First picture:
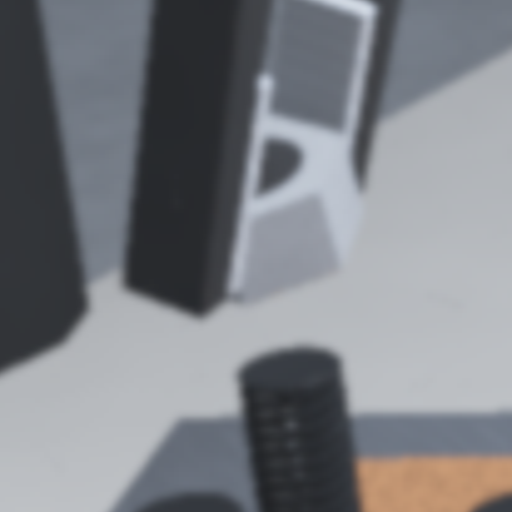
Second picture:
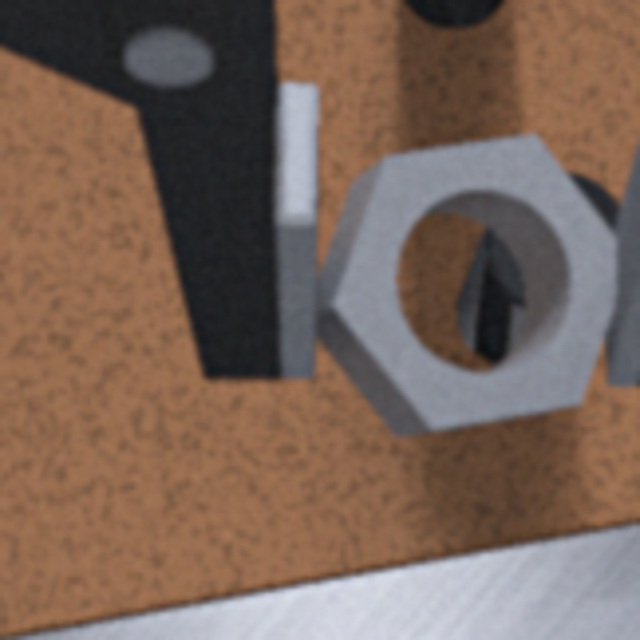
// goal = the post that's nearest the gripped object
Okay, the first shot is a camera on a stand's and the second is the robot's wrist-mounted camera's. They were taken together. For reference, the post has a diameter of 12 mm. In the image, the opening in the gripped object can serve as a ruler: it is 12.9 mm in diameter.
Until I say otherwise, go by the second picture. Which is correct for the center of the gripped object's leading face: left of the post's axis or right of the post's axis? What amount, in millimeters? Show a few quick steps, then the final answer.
Bottom at [444, 299], post at [559, 243]
Gap along the axis ≈ 9.4 mm
Pushed straight on, it lands at [438, 315]
Its miss has a component of 121.5 px left
Scale that way ≈ 12.64 px/mm
Offset = 121.5 / 12.64 = 9.6 mm
Final answer: 9.6 mm left
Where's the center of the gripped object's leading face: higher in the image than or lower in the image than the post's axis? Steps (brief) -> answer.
Bottom at [444, 299], post at [559, 243]
Gap along the axis ≈ 9.4 mm
Pushed straight on, it lands at [438, 315]
Its miss has a component of 71.5 px down in the image
Scale that way ≈ 12.68 px/mm
Offset = 71.5 / 12.68 = 5.6 mm
Final answer: Lower
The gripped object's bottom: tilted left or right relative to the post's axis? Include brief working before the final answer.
Bottom at [444, 299]
10 mm back along its center line: [483, 282]
If it were straight, that would be at [451, 280]
The difference has a component of 32.4 px right
At about 14.22 px/mm, that's 32.4 / 14.22 = 2.3 mm
Its rear end leans asin(2.3 / 10) = 13° that way, so its bottom points left
Final answer: Left
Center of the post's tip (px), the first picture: [288, 366]
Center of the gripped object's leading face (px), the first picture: [269, 249]
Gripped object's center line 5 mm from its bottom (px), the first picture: [257, 210]
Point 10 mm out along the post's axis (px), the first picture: [275, 278]
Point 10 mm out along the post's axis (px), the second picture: [573, 222]
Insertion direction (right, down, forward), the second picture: [0.01, -0.03, 1.00]
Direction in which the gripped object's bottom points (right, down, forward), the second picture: [-0.21, -0.03, 0.98]
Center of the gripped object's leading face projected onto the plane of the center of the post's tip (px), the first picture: [281, 329]
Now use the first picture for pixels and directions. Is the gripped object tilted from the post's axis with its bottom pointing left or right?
Right
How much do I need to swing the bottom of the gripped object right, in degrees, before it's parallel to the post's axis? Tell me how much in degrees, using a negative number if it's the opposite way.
-7
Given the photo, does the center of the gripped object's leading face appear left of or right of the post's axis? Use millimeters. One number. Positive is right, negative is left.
-0.2
